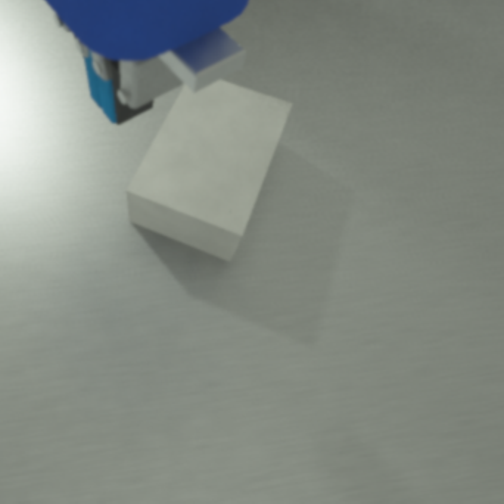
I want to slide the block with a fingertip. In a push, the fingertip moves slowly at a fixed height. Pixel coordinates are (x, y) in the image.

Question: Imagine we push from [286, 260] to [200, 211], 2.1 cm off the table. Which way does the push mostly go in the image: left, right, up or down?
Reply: left

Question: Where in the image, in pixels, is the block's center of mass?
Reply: [210, 162]

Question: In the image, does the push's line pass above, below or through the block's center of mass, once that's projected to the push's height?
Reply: Below it

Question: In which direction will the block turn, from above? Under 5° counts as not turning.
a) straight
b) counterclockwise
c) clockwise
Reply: c
